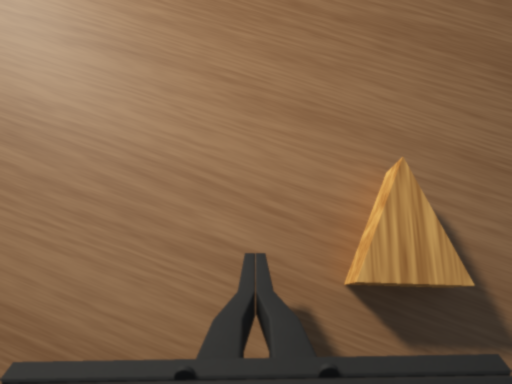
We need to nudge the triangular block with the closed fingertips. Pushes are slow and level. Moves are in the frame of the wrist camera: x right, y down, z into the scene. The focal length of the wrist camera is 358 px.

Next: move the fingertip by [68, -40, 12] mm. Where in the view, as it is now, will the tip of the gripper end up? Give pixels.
[410, 168]

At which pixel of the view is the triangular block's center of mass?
[401, 242]

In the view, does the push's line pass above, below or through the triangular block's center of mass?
Above it

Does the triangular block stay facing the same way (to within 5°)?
No

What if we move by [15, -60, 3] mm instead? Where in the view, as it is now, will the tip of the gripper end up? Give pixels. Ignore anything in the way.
[292, 117]

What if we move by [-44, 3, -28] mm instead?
[121, 292]

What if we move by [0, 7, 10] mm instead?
[255, 275]

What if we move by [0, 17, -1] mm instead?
[255, 308]

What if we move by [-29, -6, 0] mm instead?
[184, 250]

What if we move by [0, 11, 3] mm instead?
[255, 288]
